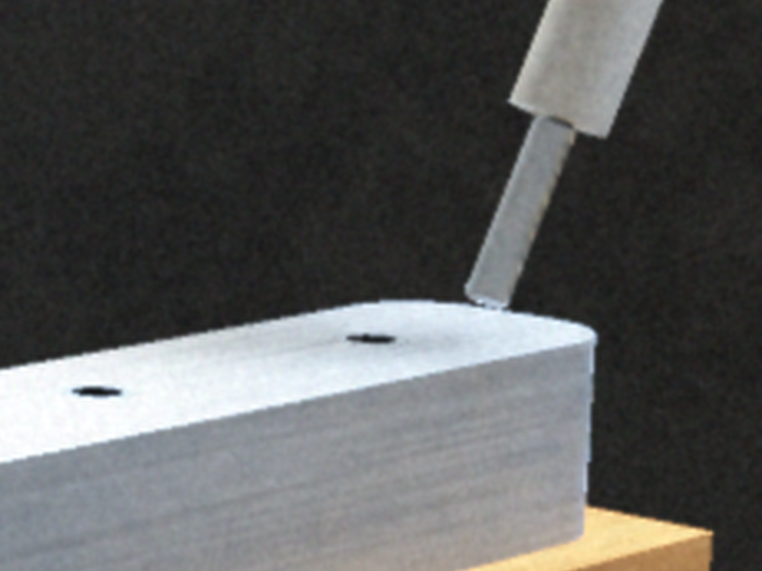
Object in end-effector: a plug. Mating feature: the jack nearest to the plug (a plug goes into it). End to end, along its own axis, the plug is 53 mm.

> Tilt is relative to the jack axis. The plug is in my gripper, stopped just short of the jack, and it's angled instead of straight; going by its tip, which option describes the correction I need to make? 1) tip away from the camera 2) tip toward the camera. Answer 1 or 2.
1

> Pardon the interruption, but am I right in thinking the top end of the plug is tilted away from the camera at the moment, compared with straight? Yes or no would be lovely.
Yes

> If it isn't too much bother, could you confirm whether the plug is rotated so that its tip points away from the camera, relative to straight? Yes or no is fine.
No

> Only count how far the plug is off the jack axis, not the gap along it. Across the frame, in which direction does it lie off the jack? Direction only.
right

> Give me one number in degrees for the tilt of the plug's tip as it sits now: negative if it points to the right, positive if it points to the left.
+18.8°

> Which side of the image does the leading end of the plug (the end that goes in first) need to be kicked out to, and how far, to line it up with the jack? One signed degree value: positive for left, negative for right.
-18.8°

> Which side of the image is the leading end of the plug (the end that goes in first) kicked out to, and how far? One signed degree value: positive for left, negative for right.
18.8°
